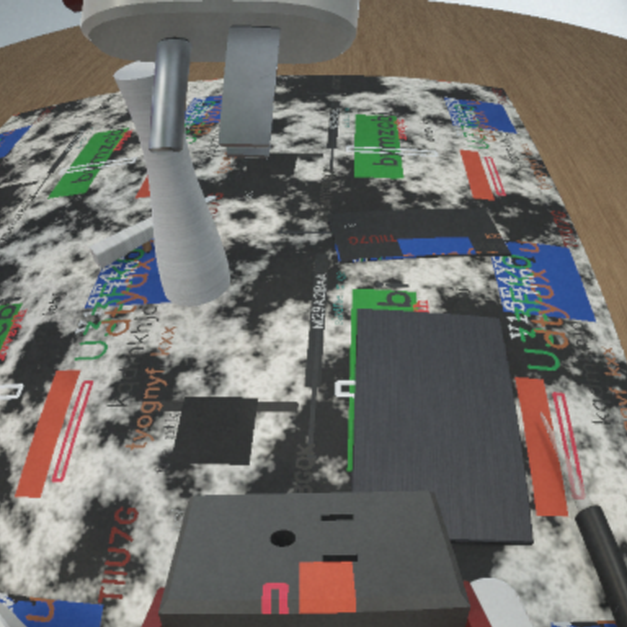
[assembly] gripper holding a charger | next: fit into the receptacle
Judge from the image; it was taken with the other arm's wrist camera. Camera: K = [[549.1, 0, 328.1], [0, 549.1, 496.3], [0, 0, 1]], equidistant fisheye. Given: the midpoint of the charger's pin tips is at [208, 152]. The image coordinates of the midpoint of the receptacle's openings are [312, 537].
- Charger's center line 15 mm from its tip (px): [216, 51]
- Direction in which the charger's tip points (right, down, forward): [-0.08, 0.87, 0.48]
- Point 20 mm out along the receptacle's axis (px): [311, 450]
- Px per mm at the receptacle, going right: 5.1
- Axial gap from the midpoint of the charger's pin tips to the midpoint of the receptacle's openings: 70.6 mm
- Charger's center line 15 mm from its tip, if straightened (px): [205, 49]
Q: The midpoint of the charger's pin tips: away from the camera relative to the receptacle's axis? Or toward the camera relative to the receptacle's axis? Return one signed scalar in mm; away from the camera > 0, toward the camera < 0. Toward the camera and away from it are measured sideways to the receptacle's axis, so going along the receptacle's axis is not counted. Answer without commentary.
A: -3.9
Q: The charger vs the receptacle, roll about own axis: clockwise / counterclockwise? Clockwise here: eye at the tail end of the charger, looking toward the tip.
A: Counterclockwise
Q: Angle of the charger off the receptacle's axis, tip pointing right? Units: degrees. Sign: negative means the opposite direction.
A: -5
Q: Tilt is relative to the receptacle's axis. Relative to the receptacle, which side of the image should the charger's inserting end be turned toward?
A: Right
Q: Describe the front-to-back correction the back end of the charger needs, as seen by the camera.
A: Leaning toward the camera
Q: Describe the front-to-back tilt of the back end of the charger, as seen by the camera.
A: Leaning away from the camera
